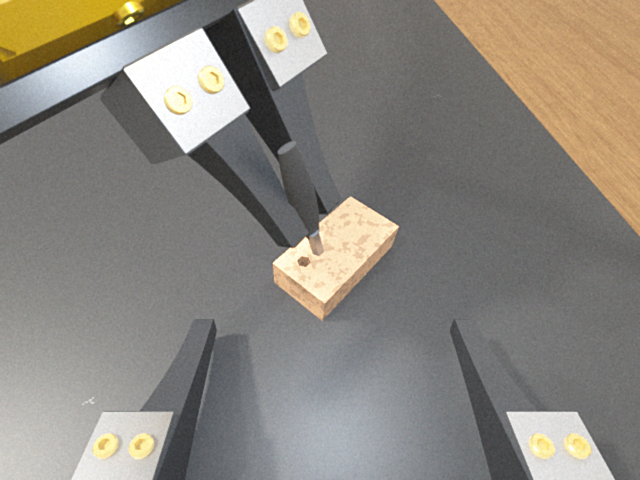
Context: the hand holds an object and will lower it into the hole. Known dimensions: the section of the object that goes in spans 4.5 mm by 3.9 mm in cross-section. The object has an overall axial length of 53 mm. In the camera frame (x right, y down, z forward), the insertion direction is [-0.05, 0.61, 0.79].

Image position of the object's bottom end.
(318, 250)
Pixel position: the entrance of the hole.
(303, 261)
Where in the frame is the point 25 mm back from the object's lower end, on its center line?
(306, 213)
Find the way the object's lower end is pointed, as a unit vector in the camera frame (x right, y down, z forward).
[0.13, 0.43, 0.89]
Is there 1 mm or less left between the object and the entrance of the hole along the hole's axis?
No
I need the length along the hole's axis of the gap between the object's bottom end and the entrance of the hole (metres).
0.0122
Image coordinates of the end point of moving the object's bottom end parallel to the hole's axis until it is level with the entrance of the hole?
(316, 270)
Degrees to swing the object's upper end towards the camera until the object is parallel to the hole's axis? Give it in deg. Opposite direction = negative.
-13
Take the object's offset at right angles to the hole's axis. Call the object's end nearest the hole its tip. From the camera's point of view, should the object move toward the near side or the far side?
Toward the far side.
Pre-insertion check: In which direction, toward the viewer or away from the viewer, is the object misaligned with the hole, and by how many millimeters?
Toward the viewer, 3.7 mm
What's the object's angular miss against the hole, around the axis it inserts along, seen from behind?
12 degrees clockwise
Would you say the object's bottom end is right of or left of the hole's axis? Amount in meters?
0.0048 m right
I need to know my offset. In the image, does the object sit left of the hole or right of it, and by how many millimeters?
Right of it, 4.8 mm
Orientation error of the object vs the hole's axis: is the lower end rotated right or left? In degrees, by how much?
10 degrees right
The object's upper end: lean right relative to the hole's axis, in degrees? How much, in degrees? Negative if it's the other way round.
-10
